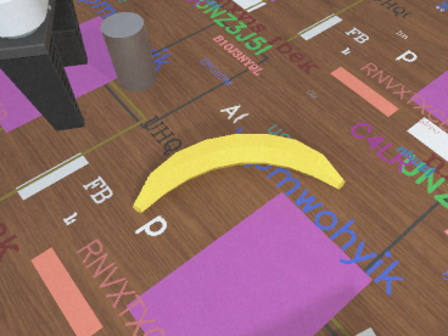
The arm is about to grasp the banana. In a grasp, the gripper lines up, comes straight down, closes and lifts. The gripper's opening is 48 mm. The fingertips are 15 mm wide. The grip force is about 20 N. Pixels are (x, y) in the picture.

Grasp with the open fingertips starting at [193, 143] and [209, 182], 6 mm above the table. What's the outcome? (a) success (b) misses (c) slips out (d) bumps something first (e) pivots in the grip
a
